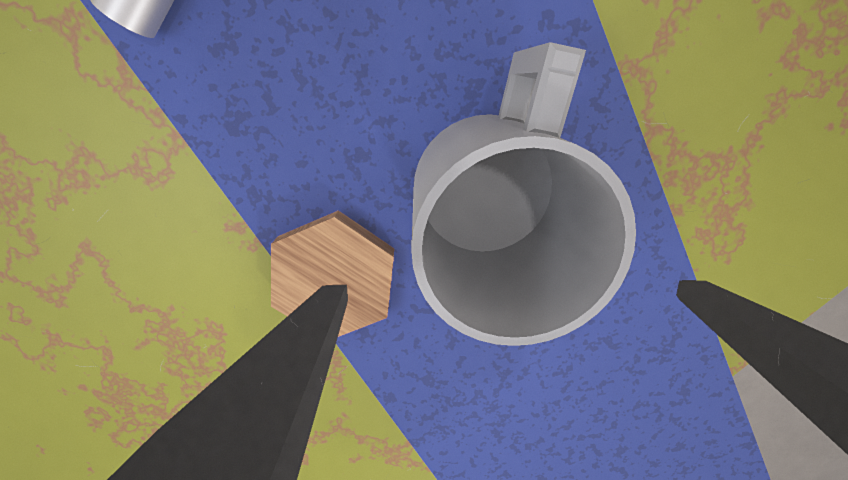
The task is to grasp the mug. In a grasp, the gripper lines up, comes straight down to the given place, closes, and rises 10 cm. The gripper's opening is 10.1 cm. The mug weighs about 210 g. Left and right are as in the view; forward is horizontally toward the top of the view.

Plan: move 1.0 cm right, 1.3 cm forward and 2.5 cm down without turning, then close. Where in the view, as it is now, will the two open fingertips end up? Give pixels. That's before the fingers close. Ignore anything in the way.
[383, 225] and [671, 222]

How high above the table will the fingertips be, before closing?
8.1 cm

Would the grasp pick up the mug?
Yes.

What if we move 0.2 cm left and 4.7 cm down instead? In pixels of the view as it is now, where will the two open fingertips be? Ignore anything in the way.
[359, 238] and [606, 235]

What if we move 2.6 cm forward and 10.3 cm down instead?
[375, 151] and [573, 149]

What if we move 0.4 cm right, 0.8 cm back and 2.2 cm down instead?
[369, 283] and [649, 279]

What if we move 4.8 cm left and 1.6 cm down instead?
[213, 270] and [512, 266]

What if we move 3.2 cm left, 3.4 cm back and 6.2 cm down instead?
[303, 296] and [520, 293]

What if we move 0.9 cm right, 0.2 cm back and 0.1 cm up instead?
[376, 299] and [704, 295]

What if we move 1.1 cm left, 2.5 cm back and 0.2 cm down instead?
[319, 356] and [624, 352]

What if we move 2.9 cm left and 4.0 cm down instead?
[289, 244] and [546, 241]
